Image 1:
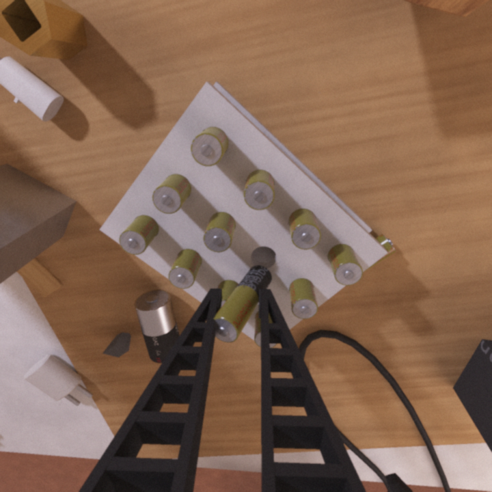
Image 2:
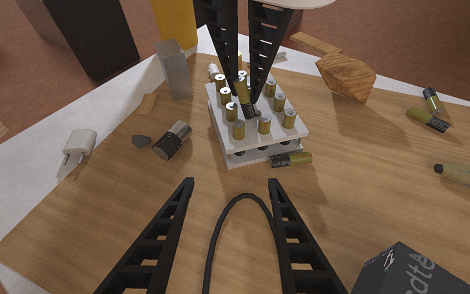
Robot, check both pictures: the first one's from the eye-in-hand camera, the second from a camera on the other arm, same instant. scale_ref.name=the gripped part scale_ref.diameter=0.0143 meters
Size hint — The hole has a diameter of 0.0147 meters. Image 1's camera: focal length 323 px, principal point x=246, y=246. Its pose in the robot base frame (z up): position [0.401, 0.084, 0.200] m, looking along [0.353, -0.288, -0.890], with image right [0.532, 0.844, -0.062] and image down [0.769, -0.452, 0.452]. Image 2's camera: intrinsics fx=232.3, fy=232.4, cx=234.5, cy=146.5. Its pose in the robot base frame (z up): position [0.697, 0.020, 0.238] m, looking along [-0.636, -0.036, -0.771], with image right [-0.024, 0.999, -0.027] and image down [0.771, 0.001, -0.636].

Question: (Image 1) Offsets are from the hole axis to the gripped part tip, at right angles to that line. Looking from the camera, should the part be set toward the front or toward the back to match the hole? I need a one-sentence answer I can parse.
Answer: It should be set toward the front.

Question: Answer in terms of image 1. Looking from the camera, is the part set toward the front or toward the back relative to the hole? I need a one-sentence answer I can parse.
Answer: It is set toward the back.

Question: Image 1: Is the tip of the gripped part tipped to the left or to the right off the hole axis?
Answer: Right

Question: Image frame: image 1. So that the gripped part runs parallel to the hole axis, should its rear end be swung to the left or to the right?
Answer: Right

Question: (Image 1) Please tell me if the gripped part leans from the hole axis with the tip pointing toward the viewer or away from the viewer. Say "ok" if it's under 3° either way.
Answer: ok
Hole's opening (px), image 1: x=263, y=257
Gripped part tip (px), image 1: x=260, y=275
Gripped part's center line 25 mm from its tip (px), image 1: x=244, y=299
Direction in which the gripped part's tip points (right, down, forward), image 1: [0.37, -0.42, 0.83]
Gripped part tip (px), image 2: x=250, y=116
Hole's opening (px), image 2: x=255, y=113
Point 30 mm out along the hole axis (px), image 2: x=256, y=93
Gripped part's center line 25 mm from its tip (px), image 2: x=244, y=98
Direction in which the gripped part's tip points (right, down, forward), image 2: [0.29, 0.73, 0.62]
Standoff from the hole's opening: 0.25 cm
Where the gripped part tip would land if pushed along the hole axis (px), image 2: x=250, y=117
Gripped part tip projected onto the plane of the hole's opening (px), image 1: x=260, y=273

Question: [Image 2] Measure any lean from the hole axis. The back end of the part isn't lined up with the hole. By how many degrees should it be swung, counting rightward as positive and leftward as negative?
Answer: +16.0°

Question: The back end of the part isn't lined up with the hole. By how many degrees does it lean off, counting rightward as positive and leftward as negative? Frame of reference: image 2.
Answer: -16.0°

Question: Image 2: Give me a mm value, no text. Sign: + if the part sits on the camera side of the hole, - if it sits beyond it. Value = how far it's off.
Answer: 8.5

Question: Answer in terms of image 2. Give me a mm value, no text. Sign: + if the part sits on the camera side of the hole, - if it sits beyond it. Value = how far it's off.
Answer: 8.5
